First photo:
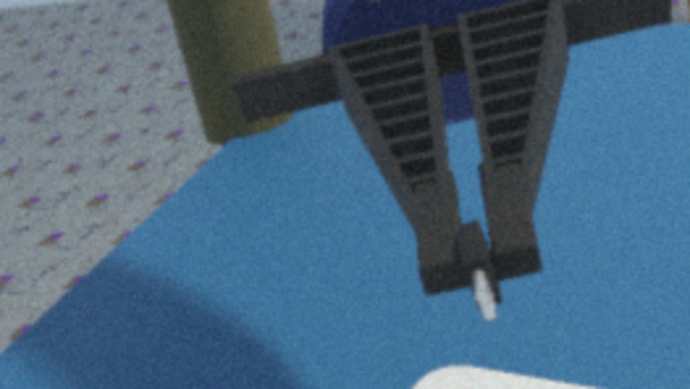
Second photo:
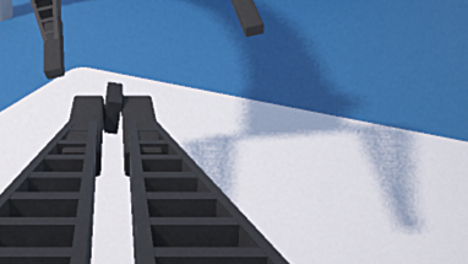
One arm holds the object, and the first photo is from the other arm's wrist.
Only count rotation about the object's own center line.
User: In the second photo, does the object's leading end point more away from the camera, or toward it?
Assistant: away
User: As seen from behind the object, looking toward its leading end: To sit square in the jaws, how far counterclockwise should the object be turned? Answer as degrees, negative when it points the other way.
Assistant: 8
